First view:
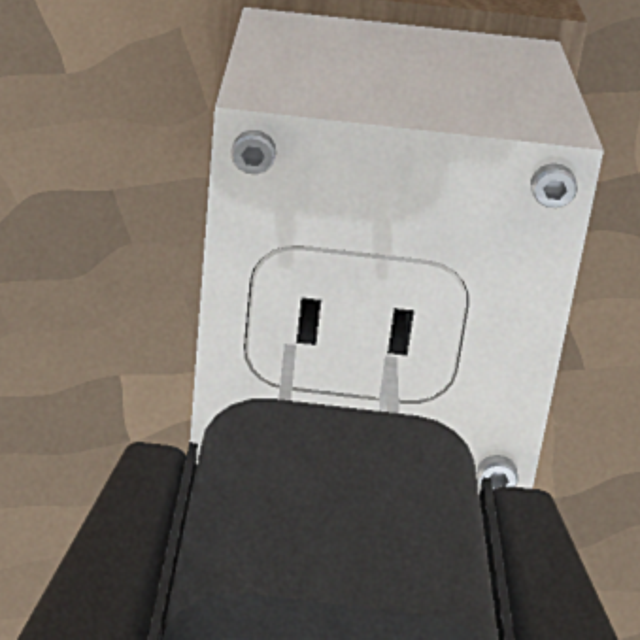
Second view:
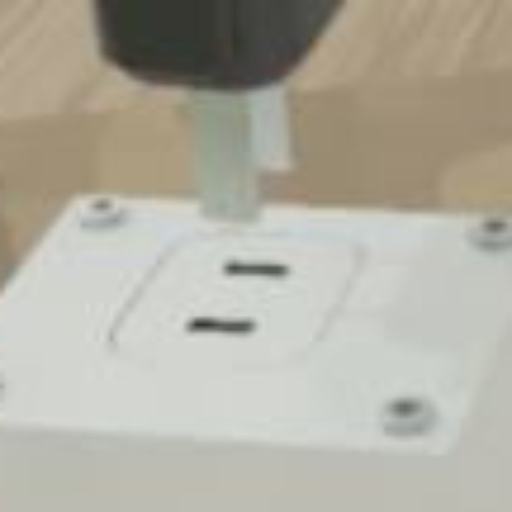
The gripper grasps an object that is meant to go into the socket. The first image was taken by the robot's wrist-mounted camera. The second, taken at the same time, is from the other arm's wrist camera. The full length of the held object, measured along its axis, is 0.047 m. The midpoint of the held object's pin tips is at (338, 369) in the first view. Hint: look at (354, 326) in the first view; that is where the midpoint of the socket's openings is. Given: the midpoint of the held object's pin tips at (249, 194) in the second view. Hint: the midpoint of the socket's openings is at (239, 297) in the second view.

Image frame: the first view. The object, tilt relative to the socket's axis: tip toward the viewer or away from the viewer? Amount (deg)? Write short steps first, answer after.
Tip at (338, 369)
30 mm back along its center line: (331, 563)
If it were straight, that would be at (330, 574)
The difference has a component of 10.7 px toward the viewer
At about 7.53 px/mm, that's 10.7 / 7.53 = 1.4 mm
Its tail end leans asin(1.4 / 30) = 3° that way, so its tip points away from the viewer
So: away, 3 deg
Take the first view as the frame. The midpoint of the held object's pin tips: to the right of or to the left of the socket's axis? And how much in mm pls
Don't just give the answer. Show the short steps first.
Tip at (338, 369), socket at (354, 326)
Gap along the axis ≈ 11.6 mm
Pushed straight in, it lands at (340, 311)
Its miss has a component of 14.8 px to the left
Scale that way ≈ 7.31 px/mm
Offset = 14.8 / 7.31 = 2.0 mm
So: left, 2.0 mm
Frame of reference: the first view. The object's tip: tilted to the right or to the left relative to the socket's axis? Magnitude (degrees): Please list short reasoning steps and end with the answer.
Tip at (338, 369)
30 mm back along its center line: (331, 563)
If it were straight, that would be at (330, 574)
The difference has a component of 0.6 px to the right
At about 9.94 px/mm, that's 0.6 / 9.94 = 0.1 mm
Its tail end leans asin(0.1 / 30) = 0° that way
So: 0 deg
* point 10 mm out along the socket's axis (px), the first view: (353, 377)
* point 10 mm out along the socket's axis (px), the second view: (225, 215)
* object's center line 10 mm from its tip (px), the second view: (239, 107)
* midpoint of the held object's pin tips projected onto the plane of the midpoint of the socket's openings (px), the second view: (264, 288)
